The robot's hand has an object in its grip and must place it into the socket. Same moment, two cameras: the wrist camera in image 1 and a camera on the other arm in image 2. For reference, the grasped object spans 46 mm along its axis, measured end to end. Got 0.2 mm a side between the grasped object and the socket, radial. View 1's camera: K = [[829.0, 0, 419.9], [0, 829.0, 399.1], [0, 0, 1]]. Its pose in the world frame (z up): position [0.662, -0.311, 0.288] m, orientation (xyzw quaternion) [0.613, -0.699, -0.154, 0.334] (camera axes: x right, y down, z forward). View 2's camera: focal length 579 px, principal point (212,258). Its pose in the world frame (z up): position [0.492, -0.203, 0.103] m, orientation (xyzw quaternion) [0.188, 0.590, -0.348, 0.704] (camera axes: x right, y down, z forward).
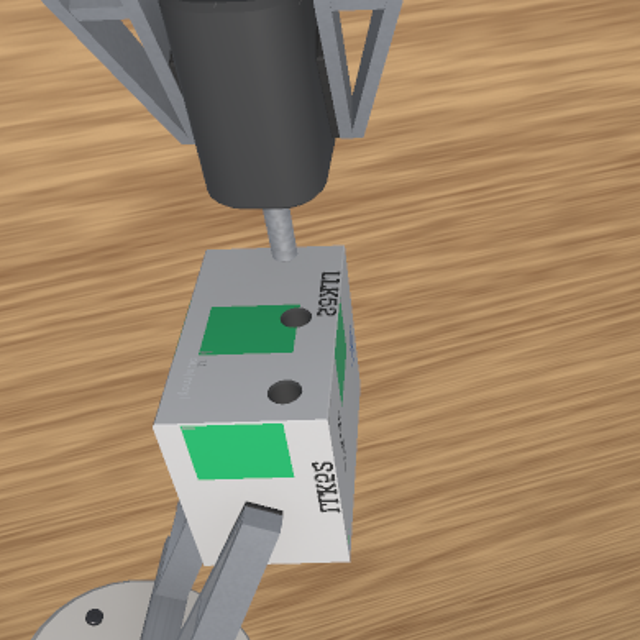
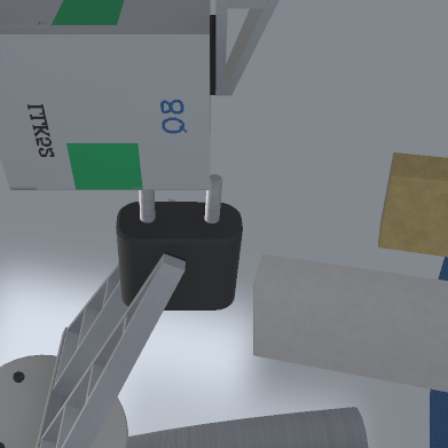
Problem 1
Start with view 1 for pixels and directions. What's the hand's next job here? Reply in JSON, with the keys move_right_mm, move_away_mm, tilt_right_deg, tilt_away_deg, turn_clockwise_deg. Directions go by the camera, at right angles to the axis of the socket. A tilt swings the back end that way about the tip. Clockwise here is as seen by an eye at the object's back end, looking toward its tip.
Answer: {"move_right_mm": -4.2, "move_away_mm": -23.3, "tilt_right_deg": 1, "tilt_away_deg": 3, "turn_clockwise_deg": -3}
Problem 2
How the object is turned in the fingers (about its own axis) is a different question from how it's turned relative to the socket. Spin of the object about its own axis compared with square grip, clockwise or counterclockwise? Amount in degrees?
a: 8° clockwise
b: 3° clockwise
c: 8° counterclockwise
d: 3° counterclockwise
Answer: b
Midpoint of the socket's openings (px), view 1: (290,352)
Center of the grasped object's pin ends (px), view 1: (293,223)
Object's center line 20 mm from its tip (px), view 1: (275,121)
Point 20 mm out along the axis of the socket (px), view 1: (272,254)
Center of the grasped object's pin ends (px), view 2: (180,177)
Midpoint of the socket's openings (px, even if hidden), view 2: (90,144)
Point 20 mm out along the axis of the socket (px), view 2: (100,203)
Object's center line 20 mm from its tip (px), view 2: (179,231)
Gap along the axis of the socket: 10.3 mm
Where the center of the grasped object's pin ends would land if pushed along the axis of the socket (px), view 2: (179,145)
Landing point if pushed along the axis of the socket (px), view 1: (300,270)
